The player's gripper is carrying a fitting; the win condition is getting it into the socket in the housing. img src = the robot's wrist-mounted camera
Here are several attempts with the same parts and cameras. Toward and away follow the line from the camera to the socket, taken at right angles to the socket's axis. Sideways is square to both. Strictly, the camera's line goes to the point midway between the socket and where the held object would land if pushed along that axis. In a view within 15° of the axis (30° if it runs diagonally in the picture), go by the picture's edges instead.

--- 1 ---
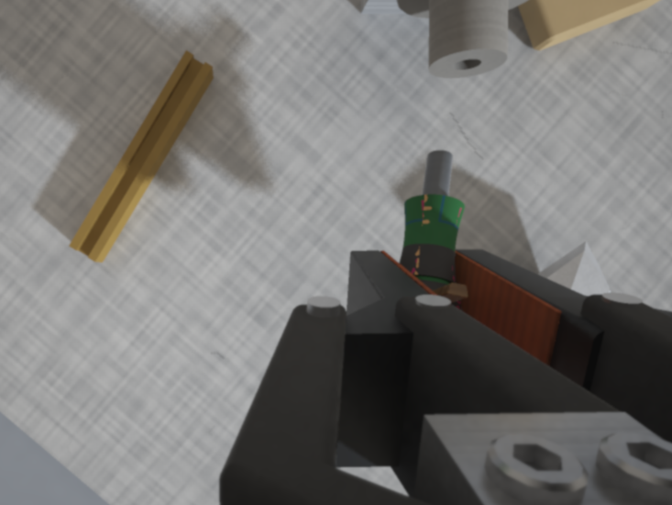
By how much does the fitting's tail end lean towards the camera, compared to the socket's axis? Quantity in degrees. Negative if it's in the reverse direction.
+16
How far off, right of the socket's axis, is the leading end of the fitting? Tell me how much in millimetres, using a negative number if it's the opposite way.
-5.4
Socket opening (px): (466, 64)
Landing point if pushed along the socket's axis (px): (440, 65)

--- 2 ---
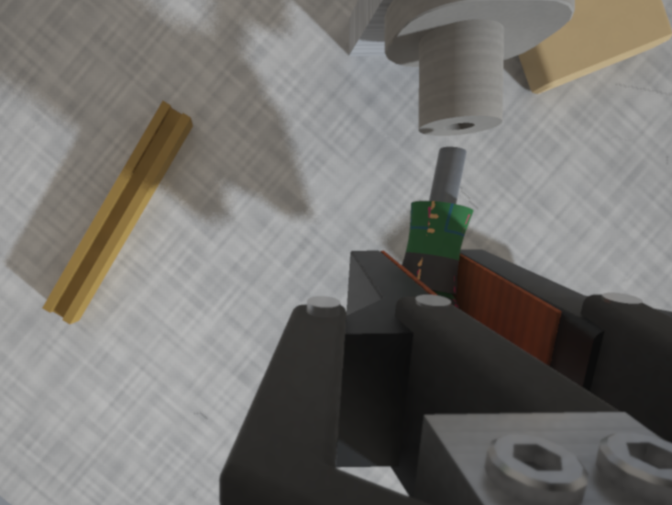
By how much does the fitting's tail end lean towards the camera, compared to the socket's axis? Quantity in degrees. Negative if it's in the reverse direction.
+5
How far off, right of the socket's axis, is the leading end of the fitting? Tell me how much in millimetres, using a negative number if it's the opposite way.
-1.1
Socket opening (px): (459, 126)
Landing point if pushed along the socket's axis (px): (453, 127)

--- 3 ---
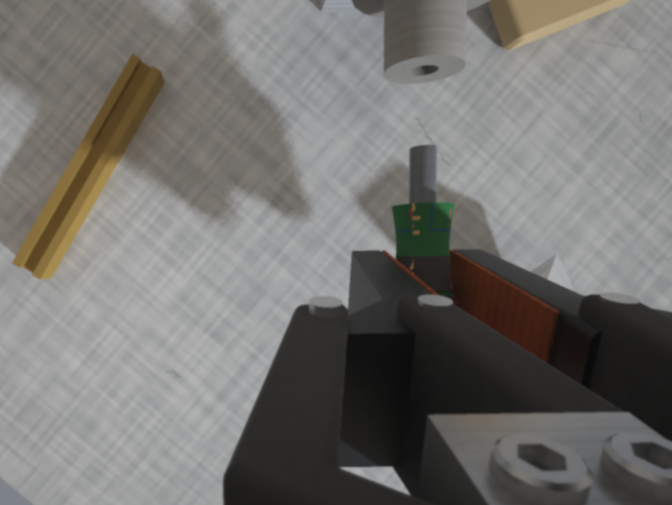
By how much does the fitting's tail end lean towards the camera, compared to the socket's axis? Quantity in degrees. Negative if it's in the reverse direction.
0
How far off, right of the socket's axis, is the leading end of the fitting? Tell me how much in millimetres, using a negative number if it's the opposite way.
0.0
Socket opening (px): (423, 70)
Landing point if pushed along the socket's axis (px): (423, 70)

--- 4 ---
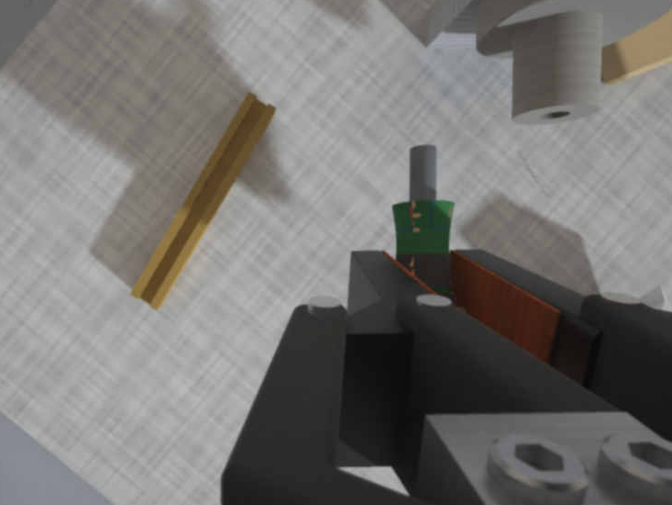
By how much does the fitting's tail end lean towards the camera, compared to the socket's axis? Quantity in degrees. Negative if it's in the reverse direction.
+3
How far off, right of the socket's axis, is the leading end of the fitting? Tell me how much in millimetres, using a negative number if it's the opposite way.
-24.8
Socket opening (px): (554, 115)
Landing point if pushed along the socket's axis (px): (423, 115)

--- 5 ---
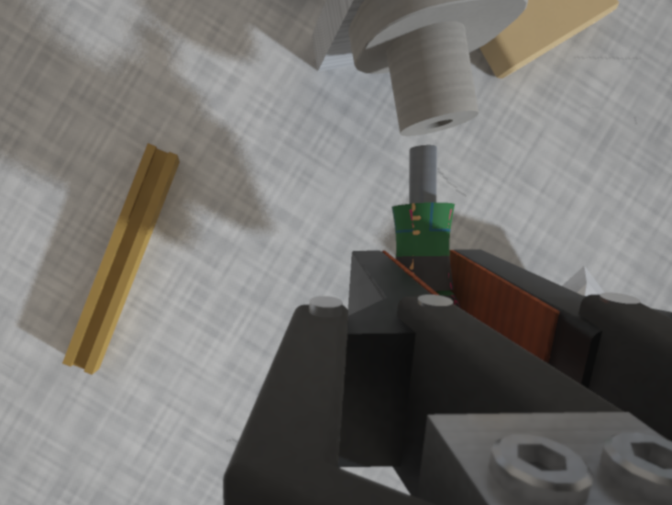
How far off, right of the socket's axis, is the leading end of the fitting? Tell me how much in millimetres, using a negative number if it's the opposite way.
-3.7
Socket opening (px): (438, 124)
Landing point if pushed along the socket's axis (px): (419, 123)
